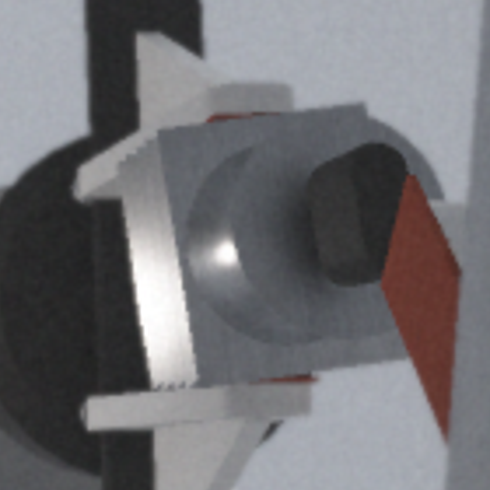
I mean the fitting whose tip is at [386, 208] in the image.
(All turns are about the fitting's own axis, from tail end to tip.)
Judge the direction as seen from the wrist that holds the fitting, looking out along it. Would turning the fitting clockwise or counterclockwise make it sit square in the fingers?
counterclockwise
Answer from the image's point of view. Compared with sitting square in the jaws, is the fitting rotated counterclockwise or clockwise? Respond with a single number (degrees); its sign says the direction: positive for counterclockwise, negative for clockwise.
7
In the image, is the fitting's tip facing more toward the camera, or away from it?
toward
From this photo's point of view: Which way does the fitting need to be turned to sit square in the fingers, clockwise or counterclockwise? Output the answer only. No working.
clockwise
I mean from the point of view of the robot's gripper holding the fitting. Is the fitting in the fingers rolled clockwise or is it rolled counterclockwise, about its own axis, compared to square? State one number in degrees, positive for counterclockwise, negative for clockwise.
-7
